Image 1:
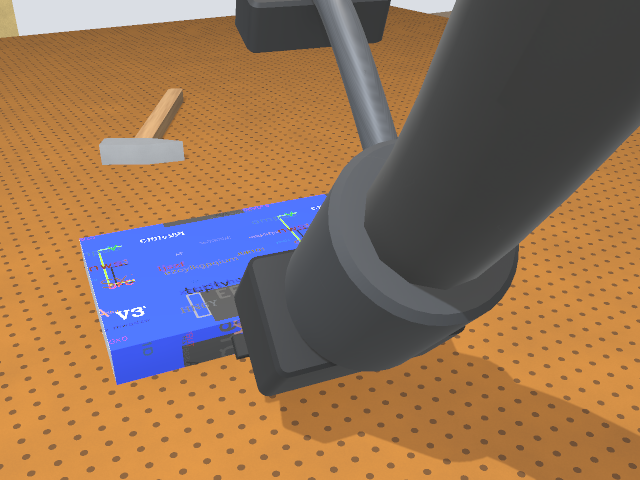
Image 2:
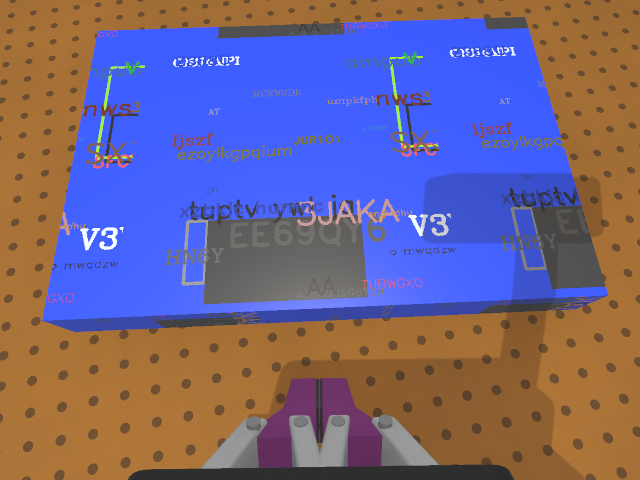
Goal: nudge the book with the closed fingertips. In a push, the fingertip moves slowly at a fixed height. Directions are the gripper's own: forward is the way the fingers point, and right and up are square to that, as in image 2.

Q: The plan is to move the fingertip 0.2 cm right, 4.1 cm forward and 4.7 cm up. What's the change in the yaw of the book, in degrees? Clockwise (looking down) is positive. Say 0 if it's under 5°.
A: 0

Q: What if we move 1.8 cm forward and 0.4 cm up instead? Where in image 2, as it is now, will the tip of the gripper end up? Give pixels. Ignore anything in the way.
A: (318, 359)

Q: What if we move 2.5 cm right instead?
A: (385, 394)

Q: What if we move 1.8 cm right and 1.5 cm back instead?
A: (371, 422)
